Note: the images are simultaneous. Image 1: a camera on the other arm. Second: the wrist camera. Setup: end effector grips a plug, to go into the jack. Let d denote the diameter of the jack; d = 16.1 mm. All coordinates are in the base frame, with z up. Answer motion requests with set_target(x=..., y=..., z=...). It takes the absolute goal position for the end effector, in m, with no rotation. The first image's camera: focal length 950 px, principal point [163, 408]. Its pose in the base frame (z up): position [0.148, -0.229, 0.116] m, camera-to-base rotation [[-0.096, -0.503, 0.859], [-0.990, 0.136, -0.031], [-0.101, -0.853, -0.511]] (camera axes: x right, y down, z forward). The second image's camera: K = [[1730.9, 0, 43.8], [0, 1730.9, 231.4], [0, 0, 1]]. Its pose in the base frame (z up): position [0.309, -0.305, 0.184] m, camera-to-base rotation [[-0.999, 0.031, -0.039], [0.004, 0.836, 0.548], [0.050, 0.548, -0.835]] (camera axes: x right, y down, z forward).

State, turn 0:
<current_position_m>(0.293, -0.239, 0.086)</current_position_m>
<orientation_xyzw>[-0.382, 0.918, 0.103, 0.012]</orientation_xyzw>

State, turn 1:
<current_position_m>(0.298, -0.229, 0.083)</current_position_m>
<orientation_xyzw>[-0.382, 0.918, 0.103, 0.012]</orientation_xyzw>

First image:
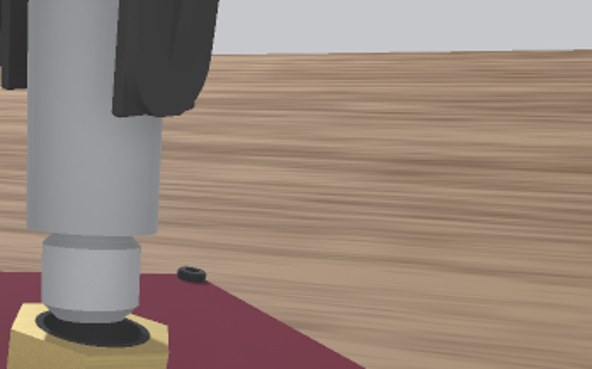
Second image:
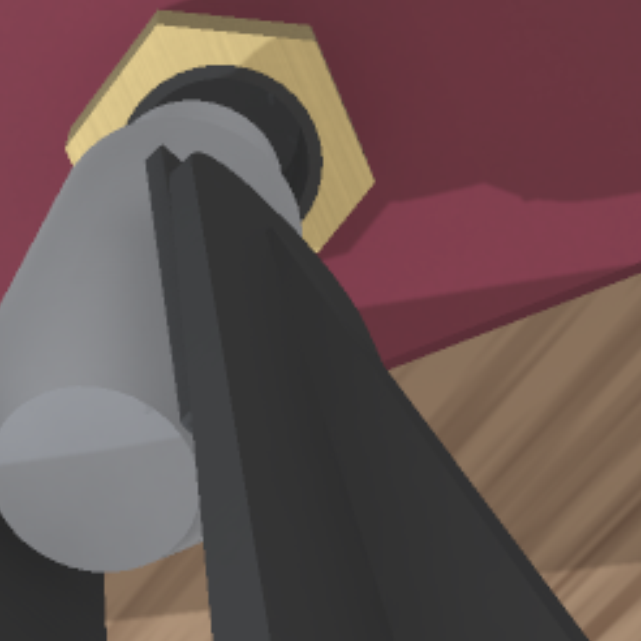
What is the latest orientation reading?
[-0.382, 0.918, 0.103, 0.012]

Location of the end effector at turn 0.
(0.293, -0.239, 0.086)
